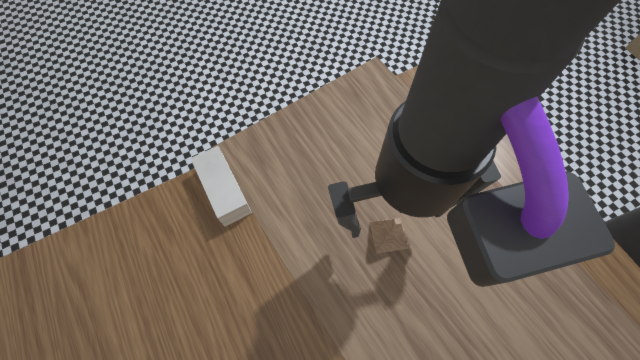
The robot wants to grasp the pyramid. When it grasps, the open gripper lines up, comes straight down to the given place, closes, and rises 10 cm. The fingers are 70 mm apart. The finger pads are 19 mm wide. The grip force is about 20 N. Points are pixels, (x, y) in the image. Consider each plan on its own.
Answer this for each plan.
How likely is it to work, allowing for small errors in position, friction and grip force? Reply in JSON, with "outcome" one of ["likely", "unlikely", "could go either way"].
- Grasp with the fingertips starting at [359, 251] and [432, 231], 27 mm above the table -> {"outcome": "could go either way"}
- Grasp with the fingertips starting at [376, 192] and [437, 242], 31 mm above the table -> {"outcome": "unlikely"}
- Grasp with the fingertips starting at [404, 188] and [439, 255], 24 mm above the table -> {"outcome": "unlikely"}
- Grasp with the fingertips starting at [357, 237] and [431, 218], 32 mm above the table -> {"outcome": "likely"}
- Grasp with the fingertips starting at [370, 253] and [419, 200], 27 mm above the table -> {"outcome": "likely"}
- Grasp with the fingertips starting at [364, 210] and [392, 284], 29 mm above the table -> {"outcome": "unlikely"}
